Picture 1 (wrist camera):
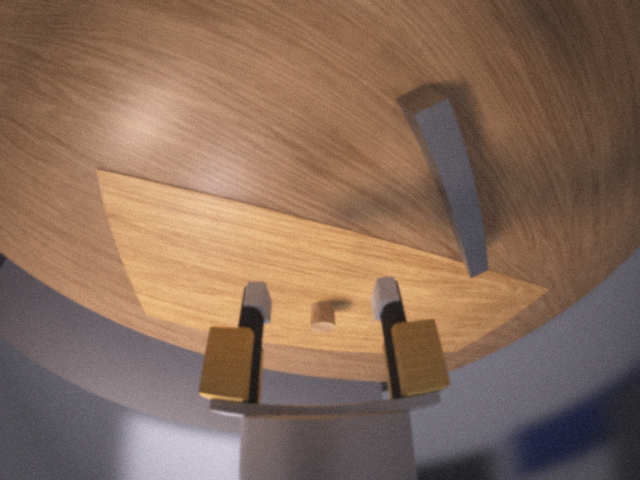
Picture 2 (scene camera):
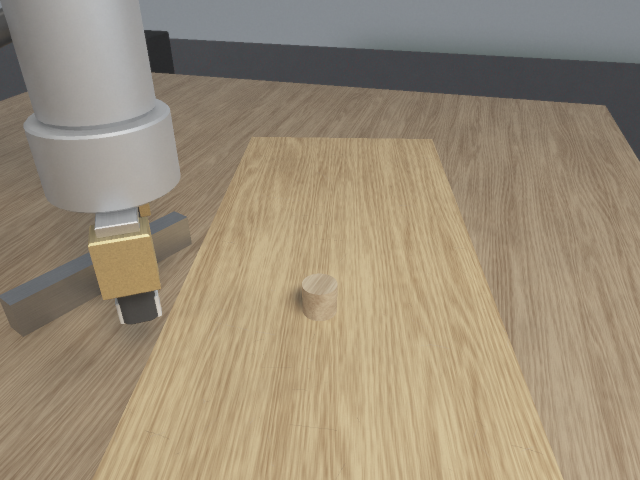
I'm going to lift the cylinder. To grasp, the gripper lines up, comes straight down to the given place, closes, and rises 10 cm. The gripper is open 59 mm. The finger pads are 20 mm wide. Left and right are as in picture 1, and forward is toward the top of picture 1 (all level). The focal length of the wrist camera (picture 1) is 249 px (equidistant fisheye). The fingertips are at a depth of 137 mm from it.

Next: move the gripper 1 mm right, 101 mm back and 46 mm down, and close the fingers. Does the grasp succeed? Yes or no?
No

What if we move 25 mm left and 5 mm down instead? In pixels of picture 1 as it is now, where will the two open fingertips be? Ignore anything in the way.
(229, 284) and (329, 282)

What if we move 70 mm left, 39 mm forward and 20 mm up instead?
(120, 277) and (222, 281)

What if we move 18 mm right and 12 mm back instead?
(302, 302) and (398, 297)

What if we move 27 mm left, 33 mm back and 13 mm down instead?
(241, 301) and (324, 300)

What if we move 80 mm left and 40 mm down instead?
(173, 243) and (245, 240)

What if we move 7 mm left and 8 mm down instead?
(259, 281) and (359, 278)

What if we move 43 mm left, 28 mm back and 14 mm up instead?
(212, 331) and (300, 334)

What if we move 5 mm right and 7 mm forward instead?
(276, 286) and (384, 281)
